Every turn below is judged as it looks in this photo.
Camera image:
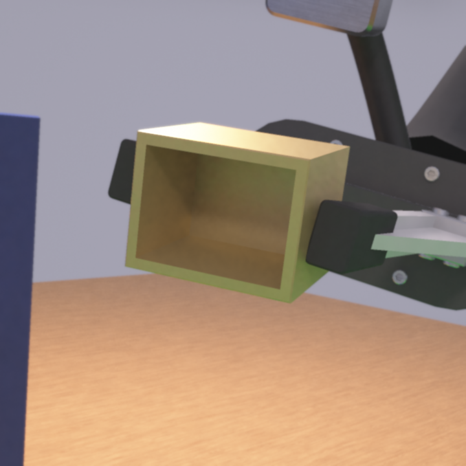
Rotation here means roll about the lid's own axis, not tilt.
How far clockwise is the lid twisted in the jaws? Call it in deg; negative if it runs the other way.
-6.1
